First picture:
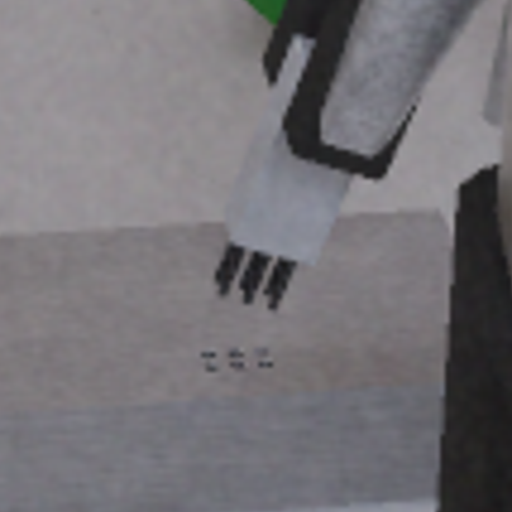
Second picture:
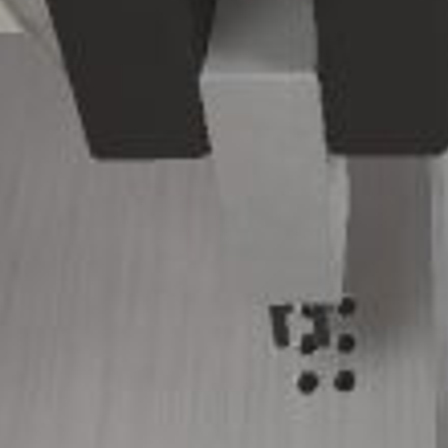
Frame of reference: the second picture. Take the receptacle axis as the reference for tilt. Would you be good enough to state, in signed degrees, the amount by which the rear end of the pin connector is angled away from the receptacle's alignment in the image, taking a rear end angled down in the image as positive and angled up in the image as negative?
-20°
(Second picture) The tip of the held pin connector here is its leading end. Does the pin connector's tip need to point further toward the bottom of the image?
No
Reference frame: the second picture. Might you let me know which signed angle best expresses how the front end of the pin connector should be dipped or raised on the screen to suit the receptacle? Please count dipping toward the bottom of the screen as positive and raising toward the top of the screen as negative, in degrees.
-20°
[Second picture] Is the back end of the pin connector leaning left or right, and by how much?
Right, 4°
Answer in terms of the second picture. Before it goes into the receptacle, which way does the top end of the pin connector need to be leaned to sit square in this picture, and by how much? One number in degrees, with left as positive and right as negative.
4°
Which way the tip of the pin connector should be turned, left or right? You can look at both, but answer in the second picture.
It should be turned to the right.
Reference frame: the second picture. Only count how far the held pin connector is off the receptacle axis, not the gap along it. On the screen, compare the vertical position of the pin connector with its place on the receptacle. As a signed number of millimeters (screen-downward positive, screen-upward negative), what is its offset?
-0.9 mm
